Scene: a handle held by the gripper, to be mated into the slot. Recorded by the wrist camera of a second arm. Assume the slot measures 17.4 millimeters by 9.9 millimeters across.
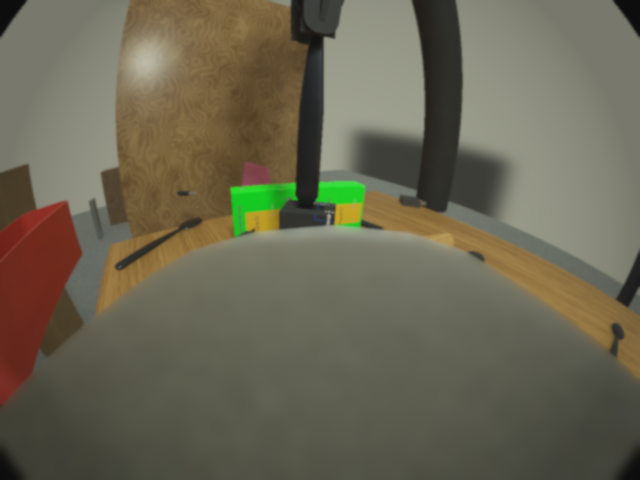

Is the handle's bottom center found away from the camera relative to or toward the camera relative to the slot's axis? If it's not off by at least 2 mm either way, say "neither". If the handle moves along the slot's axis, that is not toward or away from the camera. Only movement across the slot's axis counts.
neither
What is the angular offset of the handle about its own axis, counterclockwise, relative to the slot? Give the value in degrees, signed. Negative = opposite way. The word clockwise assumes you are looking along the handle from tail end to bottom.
0.0
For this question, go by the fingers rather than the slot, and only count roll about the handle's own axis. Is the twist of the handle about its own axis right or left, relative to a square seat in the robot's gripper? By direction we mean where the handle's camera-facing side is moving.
left
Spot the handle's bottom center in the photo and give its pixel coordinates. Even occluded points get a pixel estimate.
[306, 202]
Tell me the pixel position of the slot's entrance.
[309, 206]
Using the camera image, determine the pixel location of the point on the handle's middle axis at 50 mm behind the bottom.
[311, 113]
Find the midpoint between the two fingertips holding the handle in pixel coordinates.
[312, 39]
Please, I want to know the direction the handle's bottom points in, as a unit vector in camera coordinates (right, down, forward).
[-0.06, 0.90, 0.44]
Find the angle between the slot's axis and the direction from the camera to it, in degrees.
72.0°
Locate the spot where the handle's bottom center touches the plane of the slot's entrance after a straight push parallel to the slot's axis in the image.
[306, 206]
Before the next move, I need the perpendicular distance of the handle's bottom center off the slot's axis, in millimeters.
2.0 mm
